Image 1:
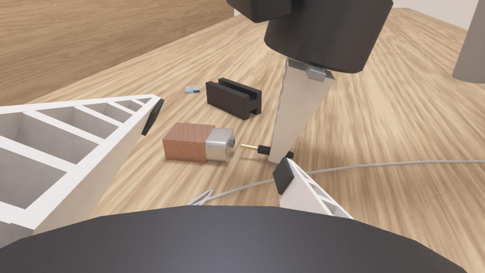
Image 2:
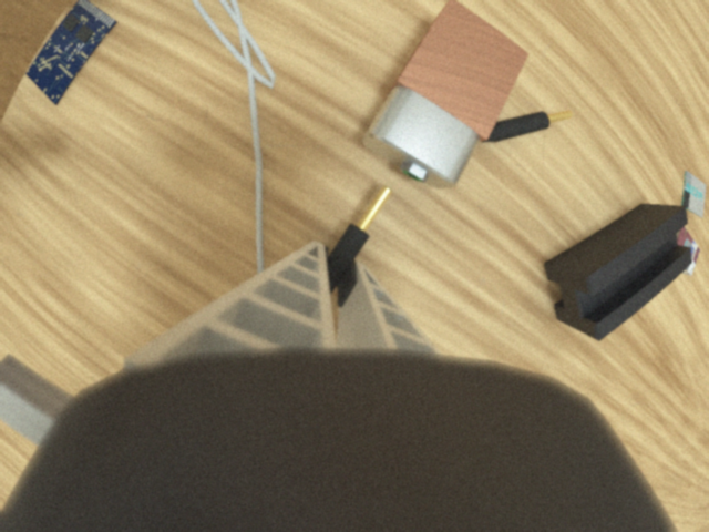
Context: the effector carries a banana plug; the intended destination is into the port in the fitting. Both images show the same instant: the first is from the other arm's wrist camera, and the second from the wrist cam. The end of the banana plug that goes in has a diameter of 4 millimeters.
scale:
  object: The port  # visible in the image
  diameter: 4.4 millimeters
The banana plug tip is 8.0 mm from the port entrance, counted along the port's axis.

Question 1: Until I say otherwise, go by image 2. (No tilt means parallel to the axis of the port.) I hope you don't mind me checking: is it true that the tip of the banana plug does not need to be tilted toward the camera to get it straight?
Yes
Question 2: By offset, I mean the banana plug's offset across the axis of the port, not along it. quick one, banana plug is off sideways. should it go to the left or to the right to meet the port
to the right
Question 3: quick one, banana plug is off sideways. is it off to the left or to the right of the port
to the left
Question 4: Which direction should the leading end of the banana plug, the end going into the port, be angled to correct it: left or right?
left
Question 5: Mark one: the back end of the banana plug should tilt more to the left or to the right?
right
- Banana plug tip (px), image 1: (240, 145)
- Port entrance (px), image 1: (234, 142)
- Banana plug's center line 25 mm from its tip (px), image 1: (265, 150)
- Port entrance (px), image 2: (412, 175)
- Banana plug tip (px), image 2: (388, 187)
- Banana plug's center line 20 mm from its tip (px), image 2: (357, 234)
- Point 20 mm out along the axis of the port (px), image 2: (385, 224)
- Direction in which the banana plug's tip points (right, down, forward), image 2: [0.55, -0.82, -0.15]
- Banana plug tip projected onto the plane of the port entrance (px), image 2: (399, 168)
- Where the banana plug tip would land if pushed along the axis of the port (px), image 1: (233, 144)
